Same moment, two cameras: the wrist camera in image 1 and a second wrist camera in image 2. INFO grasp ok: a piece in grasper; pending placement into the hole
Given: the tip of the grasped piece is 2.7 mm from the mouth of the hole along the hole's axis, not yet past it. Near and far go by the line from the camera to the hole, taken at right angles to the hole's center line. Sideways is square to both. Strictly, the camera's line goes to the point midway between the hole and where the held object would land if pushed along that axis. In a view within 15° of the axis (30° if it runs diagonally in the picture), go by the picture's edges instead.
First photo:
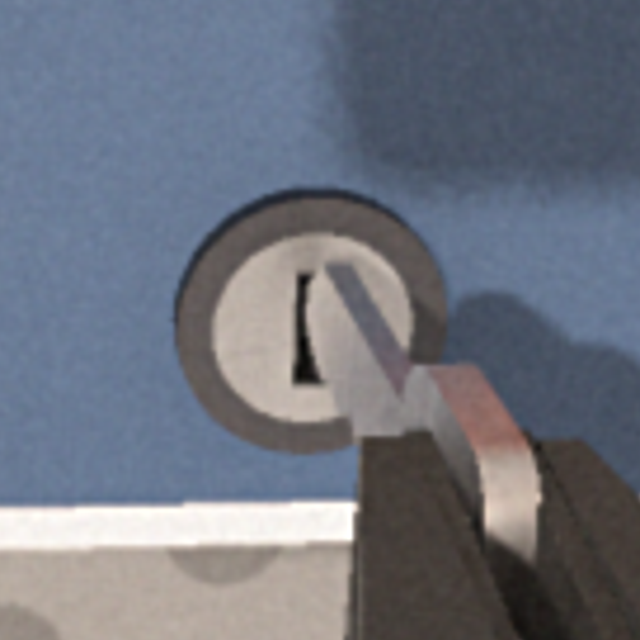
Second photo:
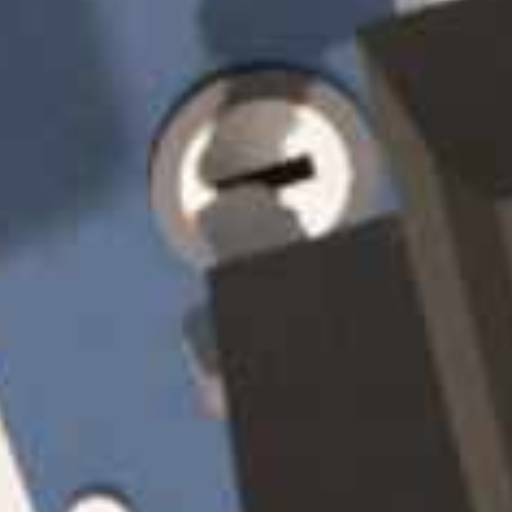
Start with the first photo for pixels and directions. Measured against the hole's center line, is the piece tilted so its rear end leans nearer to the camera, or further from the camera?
further

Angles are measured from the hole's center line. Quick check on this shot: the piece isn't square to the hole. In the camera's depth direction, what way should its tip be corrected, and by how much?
Away from the camera, 5°

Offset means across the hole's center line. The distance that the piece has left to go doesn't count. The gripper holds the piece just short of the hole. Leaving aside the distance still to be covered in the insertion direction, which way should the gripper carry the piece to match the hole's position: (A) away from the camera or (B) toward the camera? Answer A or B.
A

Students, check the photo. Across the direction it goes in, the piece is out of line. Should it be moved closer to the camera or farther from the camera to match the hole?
Farther

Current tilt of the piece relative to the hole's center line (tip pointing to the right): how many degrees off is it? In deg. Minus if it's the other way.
-3

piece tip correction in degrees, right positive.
3

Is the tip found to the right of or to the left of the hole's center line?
right

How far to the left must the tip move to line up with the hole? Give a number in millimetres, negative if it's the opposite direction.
1.3
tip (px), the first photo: (321, 302)
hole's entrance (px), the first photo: (312, 329)
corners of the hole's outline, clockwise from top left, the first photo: (296, 271), (333, 270), (328, 386), (291, 386)
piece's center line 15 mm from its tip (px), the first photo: (372, 393)
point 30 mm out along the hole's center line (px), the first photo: (380, 503)
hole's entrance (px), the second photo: (265, 180)
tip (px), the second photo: (235, 200)
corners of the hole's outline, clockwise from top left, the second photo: (211, 183), (310, 150), (318, 177), (220, 210)
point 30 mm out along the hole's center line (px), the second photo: (327, 315)
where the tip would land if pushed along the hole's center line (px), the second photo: (230, 189)
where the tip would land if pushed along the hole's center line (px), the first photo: (316, 289)
